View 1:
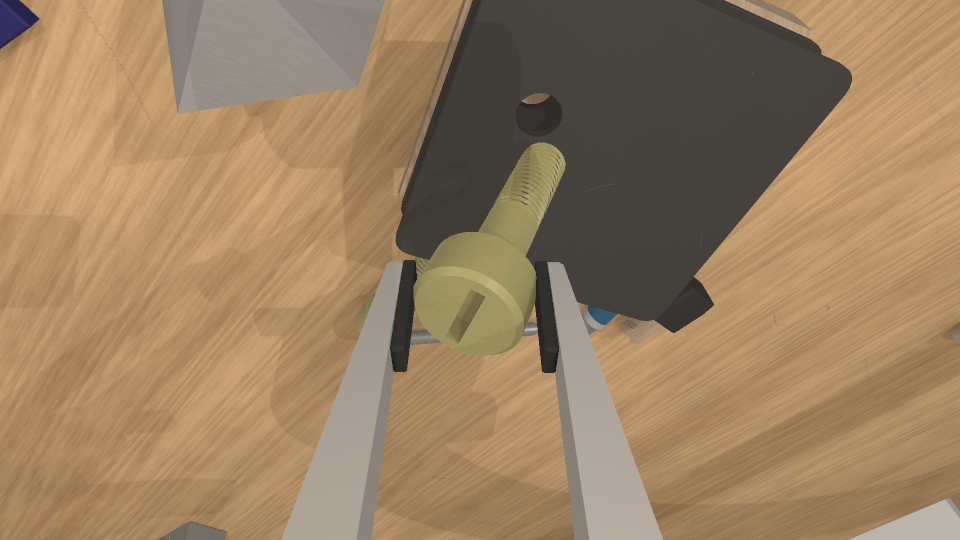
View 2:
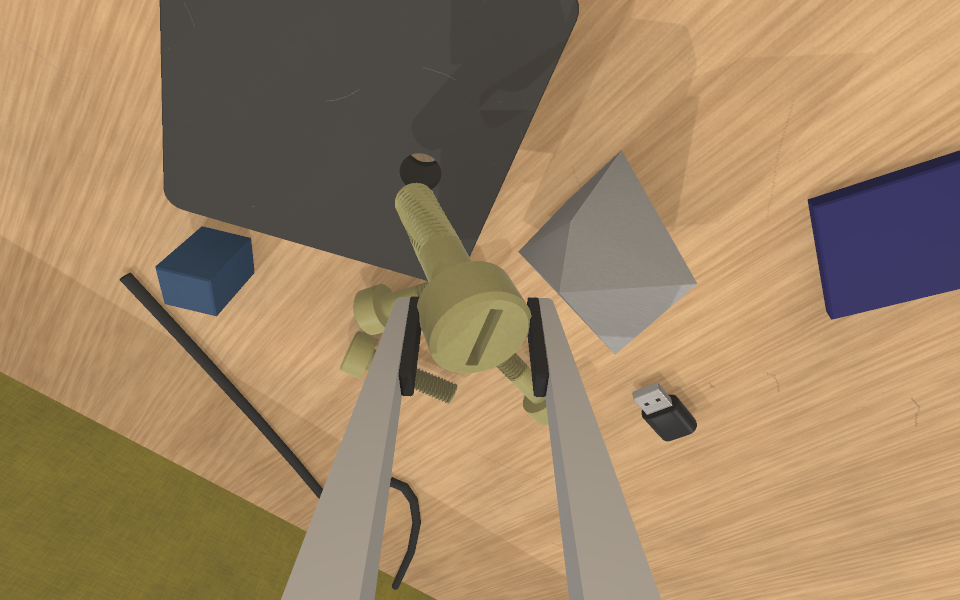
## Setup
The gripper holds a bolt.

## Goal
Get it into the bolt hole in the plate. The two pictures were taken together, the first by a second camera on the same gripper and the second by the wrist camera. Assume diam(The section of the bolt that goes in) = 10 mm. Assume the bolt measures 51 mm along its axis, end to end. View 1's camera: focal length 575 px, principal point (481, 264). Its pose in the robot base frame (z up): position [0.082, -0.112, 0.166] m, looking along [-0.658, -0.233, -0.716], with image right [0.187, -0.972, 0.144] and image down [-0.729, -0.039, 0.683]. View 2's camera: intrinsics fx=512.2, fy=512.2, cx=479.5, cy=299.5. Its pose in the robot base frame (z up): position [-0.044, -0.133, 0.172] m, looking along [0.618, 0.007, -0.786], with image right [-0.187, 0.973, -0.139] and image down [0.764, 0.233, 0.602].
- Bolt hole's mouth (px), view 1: (538, 115)
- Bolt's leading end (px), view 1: (543, 161)
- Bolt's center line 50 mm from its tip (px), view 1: (465, 315)
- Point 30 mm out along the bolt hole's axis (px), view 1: (550, 182)
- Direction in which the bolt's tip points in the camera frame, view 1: [0.33, -0.61, 0.72]
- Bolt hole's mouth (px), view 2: (420, 172)
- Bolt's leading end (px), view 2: (414, 200)
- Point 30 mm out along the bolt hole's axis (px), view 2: (409, 233)
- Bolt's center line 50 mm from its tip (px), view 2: (482, 336)
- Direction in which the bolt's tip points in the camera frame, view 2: [-0.33, -0.61, 0.72]
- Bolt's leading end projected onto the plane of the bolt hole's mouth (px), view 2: (420, 166)
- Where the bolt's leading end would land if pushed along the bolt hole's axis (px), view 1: (537, 122)

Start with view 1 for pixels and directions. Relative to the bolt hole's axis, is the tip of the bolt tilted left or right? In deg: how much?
Right, 19°

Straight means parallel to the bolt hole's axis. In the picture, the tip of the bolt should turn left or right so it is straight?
left

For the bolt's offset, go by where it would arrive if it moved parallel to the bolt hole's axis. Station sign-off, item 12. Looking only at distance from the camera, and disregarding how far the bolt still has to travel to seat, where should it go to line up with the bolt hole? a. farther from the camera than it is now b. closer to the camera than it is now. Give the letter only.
b

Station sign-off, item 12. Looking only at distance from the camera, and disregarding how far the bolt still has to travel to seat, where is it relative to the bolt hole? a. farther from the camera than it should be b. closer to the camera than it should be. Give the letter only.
a

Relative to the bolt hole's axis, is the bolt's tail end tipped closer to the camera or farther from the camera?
Closer

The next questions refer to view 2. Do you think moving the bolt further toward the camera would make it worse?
Yes

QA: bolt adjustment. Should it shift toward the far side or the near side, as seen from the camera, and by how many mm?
Far side, 2.0 mm
